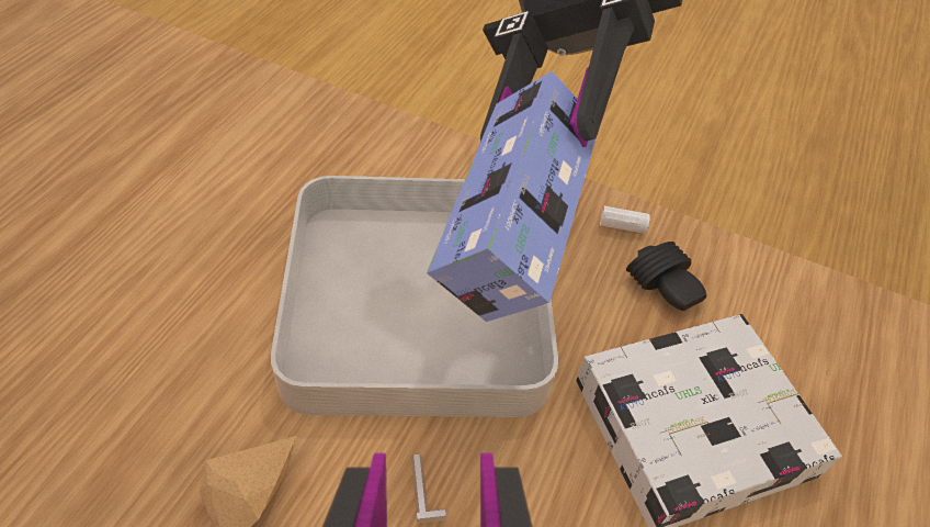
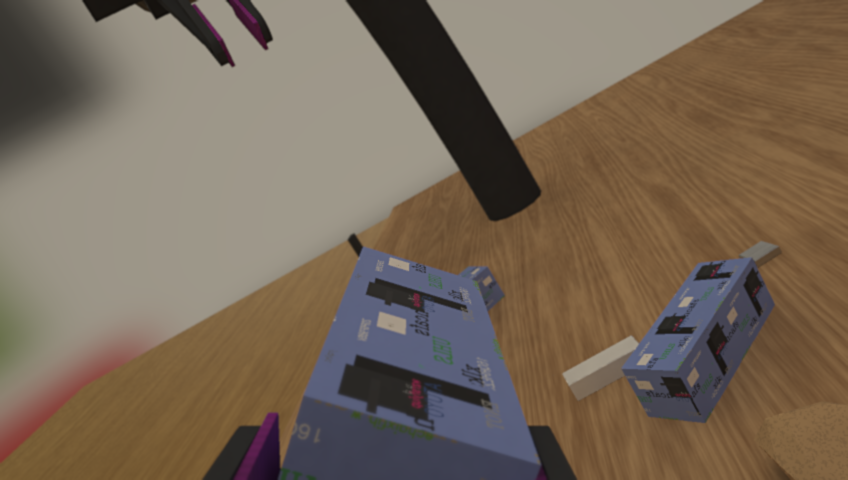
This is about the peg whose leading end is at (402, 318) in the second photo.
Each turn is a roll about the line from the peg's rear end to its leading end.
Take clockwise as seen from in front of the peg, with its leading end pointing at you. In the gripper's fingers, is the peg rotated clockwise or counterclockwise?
Counterclockwise
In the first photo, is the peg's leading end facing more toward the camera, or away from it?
Toward
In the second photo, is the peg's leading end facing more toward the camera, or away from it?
Away
